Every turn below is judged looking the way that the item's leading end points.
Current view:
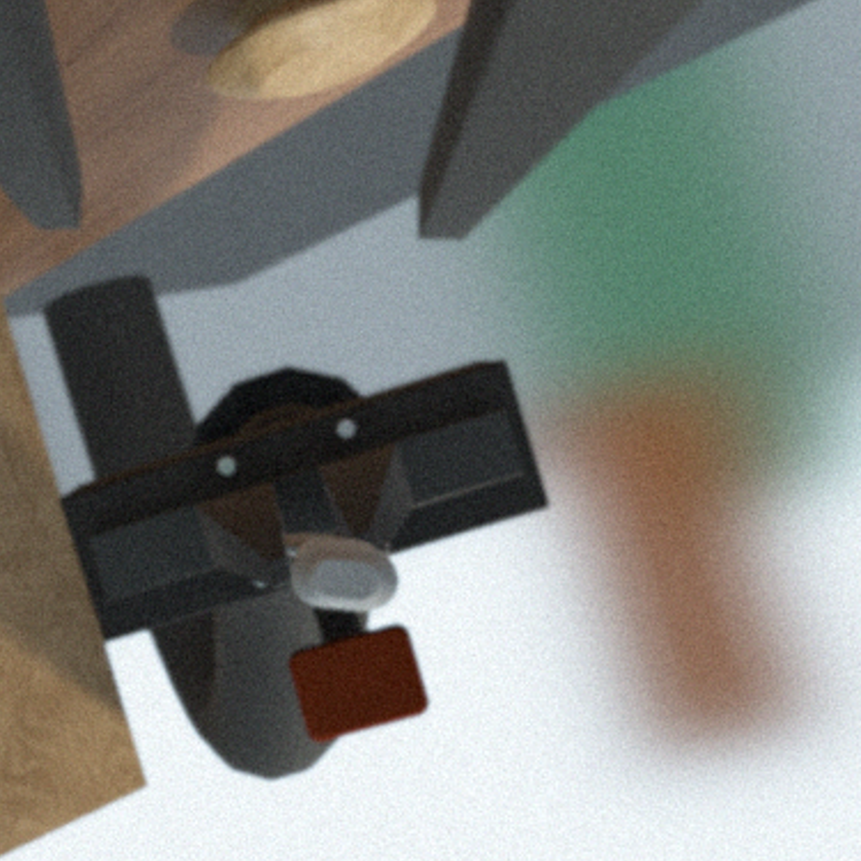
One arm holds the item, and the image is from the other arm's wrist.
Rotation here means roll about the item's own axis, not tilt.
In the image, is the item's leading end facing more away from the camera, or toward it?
toward
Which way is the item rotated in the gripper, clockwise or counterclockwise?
counterclockwise
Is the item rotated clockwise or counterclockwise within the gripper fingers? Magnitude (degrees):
23 deg counterclockwise
